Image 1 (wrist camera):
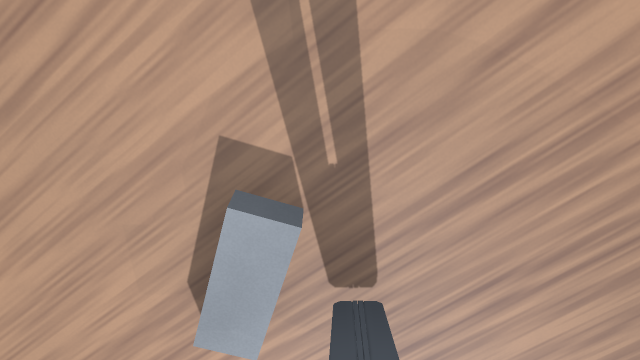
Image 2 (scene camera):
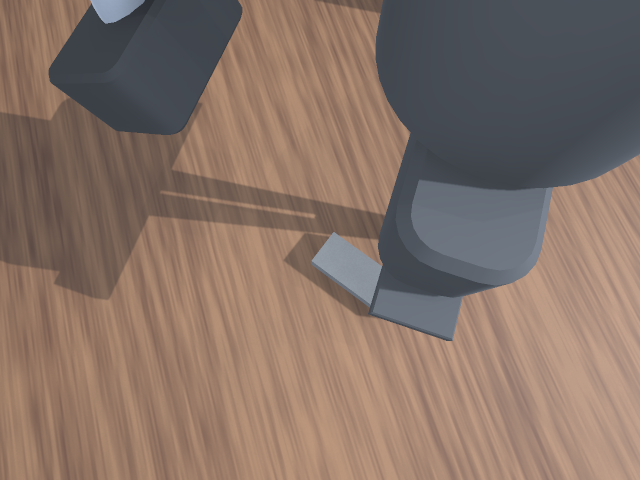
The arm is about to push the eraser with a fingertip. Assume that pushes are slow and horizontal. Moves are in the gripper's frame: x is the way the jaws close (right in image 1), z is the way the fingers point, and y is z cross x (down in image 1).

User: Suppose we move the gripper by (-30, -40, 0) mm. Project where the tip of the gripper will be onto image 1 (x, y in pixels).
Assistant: (251, 194)

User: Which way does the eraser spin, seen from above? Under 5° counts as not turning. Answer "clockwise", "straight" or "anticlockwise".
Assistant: anticlockwise

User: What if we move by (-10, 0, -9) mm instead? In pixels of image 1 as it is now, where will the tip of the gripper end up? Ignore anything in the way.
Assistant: (326, 326)

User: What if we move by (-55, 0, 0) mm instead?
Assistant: (185, 307)

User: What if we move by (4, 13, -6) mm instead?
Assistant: (369, 351)

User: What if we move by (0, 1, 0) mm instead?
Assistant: (357, 308)
